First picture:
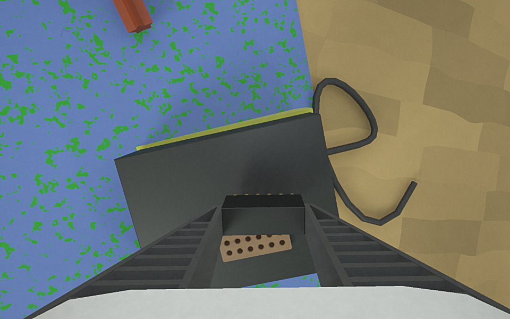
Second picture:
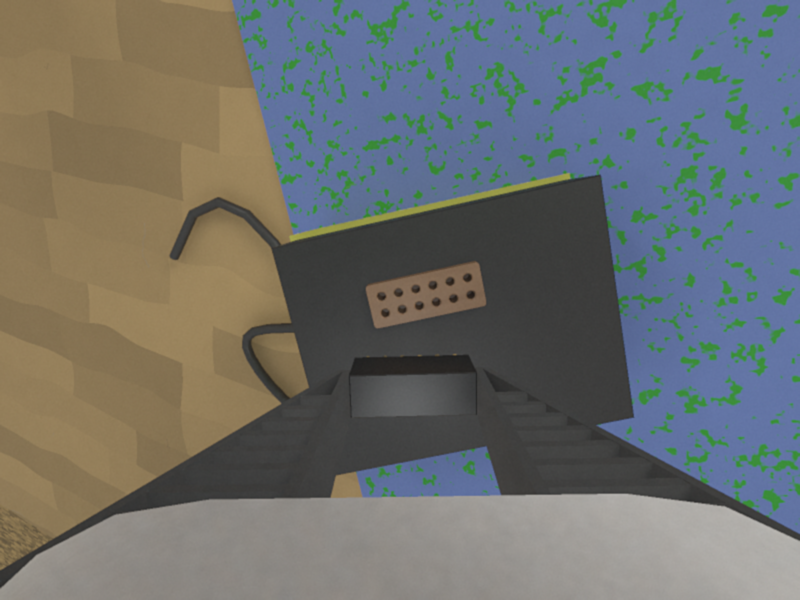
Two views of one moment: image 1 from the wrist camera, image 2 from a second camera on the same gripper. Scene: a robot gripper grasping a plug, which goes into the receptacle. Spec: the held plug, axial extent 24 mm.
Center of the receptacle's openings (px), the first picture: (254, 243)
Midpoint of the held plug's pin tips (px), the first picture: (263, 201)
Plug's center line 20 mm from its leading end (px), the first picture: (263, 218)
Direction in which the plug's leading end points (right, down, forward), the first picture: [0.03, -0.20, 0.98]
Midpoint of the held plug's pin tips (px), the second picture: (411, 366)
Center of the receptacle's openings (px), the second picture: (426, 295)
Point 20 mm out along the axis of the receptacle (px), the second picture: (429, 310)
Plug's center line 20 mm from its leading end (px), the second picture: (412, 390)
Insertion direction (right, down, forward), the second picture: [0.02, -0.20, 0.98]
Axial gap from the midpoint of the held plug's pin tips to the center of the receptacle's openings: 1.6 mm
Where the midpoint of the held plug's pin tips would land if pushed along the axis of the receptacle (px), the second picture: (411, 364)
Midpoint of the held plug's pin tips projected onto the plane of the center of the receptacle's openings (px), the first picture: (263, 200)
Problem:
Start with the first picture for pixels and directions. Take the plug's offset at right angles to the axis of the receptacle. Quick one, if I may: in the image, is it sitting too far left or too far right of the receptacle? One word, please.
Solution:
right
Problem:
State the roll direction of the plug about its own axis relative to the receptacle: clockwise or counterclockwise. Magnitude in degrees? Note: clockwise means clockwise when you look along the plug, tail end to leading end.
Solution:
Clockwise, 11 degrees
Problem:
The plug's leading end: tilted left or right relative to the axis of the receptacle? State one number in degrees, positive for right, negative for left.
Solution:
1
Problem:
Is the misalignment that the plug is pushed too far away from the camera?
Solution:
No
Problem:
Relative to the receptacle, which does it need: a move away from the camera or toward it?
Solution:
away
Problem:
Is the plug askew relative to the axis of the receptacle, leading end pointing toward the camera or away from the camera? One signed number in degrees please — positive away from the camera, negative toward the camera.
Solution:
-2
